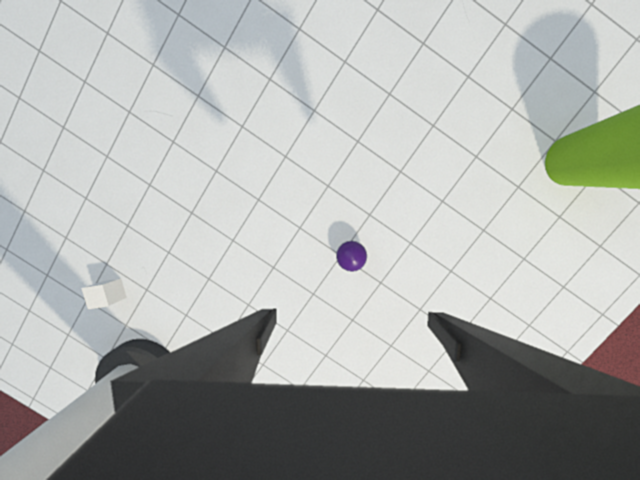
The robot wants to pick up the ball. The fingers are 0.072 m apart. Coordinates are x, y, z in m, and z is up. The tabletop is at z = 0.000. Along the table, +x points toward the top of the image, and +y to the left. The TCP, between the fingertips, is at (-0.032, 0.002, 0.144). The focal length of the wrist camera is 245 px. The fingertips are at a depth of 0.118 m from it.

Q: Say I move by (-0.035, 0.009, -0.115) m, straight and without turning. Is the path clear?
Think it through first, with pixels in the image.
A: Path of the gripper's tip: (351, 316) to (331, 296)
Height above the table: 0.144 m to 0.029 m
Nothing is in the way.
Answer: Yes

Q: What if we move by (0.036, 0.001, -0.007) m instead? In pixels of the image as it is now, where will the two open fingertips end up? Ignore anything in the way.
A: (275, 240) and (422, 241)

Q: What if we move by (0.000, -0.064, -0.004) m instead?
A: (408, 314) and (560, 317)

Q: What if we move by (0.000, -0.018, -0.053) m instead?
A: (318, 281) and (423, 283)

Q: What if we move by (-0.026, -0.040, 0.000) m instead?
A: (358, 366) and (508, 371)
